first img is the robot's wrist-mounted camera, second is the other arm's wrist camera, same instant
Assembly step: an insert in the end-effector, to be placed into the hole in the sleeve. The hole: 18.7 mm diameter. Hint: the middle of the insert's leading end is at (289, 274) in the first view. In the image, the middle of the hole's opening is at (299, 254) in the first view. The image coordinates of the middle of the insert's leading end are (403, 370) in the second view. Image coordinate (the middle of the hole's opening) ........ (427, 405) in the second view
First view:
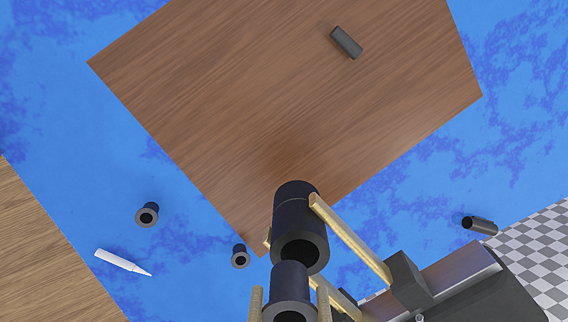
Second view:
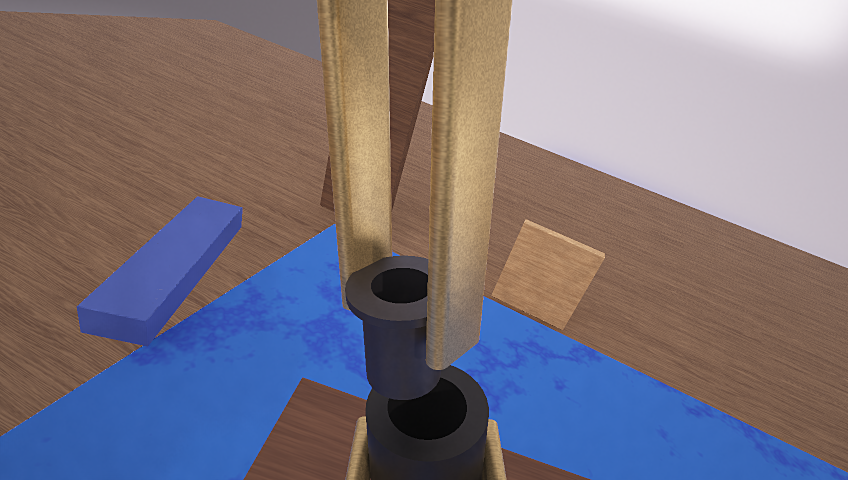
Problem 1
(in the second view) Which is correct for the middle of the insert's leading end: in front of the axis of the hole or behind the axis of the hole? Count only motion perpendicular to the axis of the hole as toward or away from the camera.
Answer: behind
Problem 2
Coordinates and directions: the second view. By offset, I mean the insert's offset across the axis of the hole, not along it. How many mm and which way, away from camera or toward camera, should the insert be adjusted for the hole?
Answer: 1.7 mm toward the camera.
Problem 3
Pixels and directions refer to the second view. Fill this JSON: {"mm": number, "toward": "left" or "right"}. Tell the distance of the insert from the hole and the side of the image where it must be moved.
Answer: {"mm": 5.4, "toward": "right"}
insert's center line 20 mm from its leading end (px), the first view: (289, 313)
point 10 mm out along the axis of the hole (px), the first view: (300, 270)
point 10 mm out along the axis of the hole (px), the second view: (427, 374)
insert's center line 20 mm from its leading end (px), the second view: (402, 299)
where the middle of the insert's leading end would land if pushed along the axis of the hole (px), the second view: (404, 399)
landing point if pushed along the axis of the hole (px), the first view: (289, 258)
